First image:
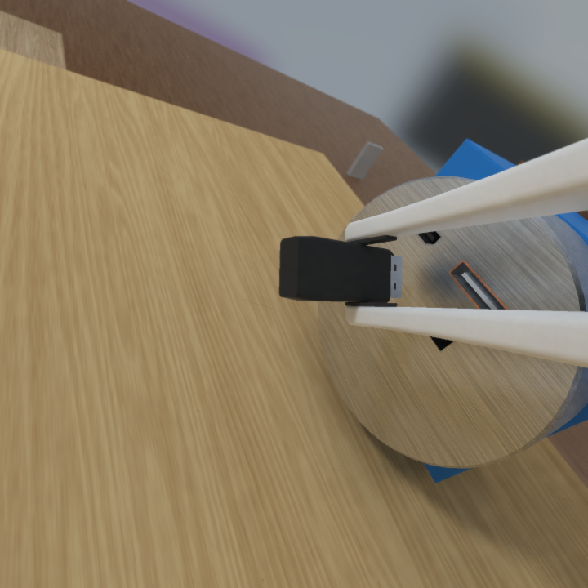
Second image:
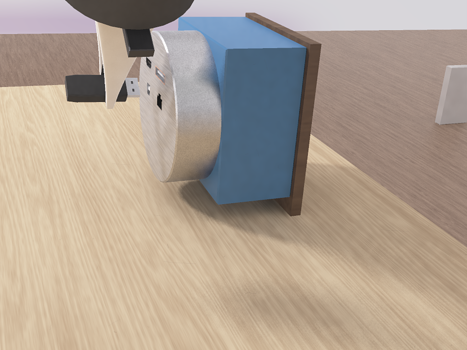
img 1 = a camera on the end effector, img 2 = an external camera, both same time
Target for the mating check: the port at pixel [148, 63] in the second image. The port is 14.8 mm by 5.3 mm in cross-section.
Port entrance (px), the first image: (422, 228)
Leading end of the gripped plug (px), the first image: (396, 277)
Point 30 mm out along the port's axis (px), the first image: (365, 216)
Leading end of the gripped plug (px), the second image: (138, 88)
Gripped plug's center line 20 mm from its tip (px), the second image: (108, 88)
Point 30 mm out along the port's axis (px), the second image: (104, 64)
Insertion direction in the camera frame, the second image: [0.93, -0.09, 0.35]
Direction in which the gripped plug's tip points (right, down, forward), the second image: [0.93, -0.06, 0.36]
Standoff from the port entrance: 9.7 mm
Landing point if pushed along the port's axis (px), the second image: (152, 87)
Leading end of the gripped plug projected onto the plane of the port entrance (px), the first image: (413, 278)
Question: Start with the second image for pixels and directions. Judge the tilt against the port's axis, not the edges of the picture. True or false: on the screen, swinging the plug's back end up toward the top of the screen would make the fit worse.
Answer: True
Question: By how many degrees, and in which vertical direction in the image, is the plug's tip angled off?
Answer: 2° down
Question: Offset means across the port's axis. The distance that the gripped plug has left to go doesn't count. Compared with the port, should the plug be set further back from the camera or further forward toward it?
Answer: Further back
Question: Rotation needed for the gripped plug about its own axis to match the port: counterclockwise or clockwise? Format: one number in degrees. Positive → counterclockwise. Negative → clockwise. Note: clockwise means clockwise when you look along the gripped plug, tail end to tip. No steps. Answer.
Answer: 40
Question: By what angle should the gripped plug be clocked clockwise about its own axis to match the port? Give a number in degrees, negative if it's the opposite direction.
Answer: -40
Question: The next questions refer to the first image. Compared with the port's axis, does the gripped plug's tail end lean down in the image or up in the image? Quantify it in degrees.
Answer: 1° up
